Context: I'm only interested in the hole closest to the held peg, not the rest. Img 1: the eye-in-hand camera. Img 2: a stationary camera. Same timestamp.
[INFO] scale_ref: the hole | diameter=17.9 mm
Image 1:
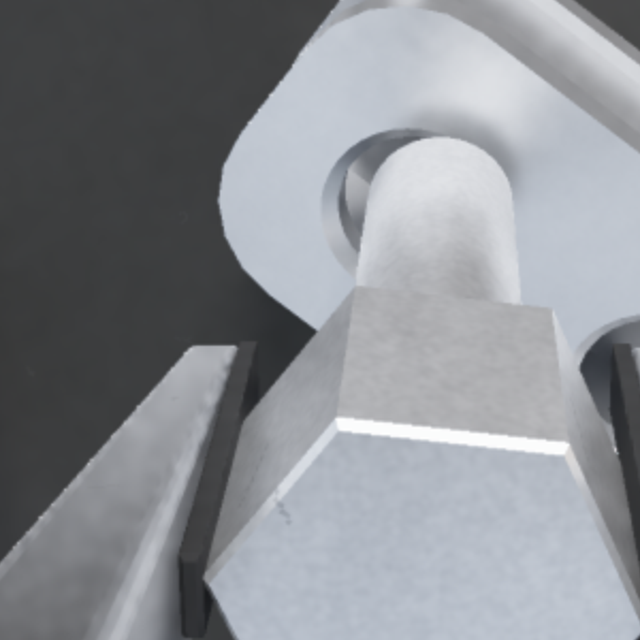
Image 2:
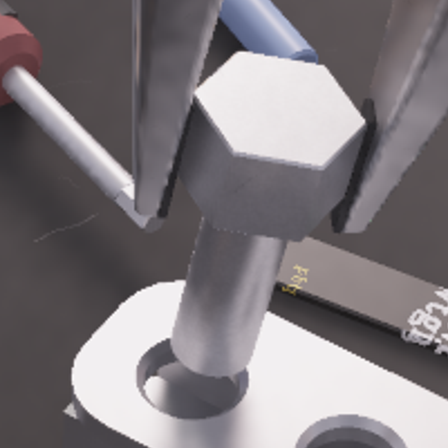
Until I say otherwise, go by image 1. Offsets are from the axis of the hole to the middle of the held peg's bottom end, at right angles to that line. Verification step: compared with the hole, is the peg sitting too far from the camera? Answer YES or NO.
NO
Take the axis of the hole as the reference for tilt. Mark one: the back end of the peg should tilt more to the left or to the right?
left
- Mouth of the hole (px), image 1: (413,217)
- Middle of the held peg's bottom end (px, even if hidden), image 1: (440,196)
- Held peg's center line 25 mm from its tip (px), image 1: (436,319)
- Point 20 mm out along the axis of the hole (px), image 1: (379,311)
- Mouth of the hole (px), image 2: (192,377)
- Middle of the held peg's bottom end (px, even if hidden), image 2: (209,352)
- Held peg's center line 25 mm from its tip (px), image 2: (237,257)
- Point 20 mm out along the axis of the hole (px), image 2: (198,302)
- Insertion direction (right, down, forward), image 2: [-0.02, 0.61, 0.79]
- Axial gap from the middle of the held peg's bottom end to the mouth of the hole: 2 mm
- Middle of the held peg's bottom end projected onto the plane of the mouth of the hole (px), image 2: (208,361)
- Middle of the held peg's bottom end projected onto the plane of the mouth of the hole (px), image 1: (443,187)
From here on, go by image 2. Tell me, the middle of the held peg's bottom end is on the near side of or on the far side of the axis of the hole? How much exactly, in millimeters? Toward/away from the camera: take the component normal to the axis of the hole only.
4 mm to the far side
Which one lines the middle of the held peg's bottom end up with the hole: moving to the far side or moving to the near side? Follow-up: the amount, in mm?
4 mm to the near side
